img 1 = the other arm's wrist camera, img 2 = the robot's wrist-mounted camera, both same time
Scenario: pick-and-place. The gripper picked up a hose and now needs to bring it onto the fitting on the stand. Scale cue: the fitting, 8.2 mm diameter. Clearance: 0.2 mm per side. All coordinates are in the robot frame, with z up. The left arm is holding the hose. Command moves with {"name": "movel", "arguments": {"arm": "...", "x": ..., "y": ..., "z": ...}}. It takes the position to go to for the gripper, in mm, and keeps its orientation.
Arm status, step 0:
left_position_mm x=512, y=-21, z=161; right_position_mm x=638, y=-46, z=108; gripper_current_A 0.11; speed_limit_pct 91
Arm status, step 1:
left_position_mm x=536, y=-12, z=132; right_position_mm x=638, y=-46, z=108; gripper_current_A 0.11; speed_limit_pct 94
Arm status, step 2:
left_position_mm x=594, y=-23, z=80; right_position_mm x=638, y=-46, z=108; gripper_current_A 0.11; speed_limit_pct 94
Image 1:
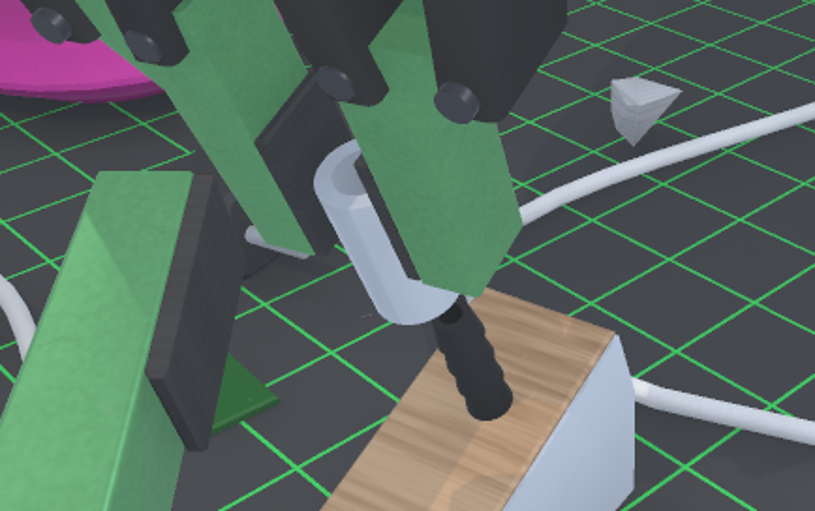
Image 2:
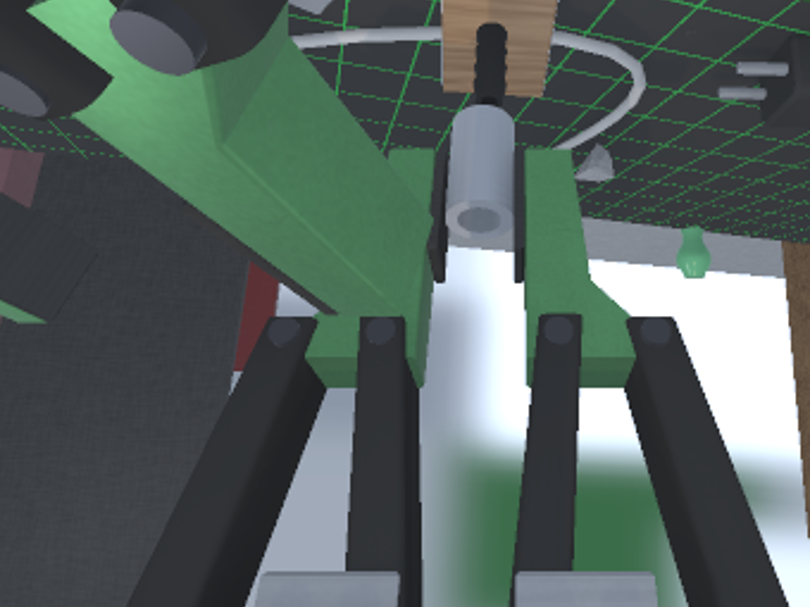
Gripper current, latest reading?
0.11 A

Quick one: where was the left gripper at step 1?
x=536, y=-12, z=132

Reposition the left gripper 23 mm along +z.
{"name": "movel", "arguments": {"arm": "left", "x": 594, "y": -23, "z": 103}}
